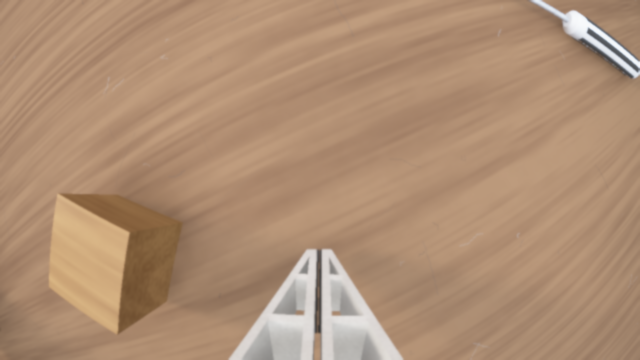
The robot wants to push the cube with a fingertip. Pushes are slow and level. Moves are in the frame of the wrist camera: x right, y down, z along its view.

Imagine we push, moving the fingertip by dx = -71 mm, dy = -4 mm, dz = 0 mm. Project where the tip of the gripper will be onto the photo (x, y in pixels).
(127, 236)

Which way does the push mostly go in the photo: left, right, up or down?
left

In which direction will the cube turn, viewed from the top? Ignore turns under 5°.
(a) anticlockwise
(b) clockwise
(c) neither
a
